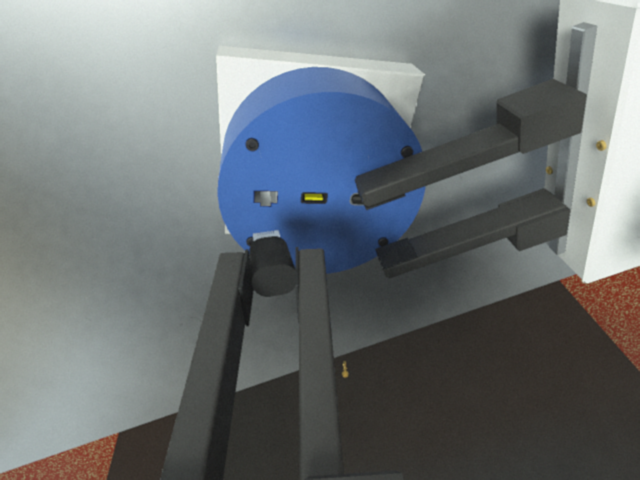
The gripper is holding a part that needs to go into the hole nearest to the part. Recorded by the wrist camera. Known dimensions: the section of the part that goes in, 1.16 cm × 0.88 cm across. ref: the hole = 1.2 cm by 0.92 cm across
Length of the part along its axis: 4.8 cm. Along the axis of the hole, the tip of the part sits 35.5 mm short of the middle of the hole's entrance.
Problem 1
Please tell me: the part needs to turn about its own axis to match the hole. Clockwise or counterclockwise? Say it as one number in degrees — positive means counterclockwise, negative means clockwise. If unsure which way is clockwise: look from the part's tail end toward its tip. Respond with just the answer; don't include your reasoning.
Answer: -8

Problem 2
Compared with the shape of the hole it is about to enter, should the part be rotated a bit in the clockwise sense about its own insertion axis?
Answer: Yes

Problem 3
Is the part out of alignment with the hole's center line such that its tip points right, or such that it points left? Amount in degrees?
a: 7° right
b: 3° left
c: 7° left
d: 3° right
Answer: b

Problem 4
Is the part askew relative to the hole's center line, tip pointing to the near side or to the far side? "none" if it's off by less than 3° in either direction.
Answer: far side

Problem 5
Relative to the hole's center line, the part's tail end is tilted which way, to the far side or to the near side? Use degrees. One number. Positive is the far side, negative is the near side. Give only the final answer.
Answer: -20

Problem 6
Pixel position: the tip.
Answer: [266, 238]

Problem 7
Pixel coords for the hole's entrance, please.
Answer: [265, 197]

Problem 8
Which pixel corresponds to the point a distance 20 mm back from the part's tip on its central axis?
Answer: [269, 253]

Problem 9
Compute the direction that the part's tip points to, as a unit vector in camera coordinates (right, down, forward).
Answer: [-0.20, -0.31, 0.93]

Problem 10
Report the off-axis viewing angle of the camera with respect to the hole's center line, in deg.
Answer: 32

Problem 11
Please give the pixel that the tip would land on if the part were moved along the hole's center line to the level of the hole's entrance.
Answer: [264, 197]

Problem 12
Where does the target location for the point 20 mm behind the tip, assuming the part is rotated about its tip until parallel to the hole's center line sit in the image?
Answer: [268, 267]

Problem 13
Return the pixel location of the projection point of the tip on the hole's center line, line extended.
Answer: [268, 237]
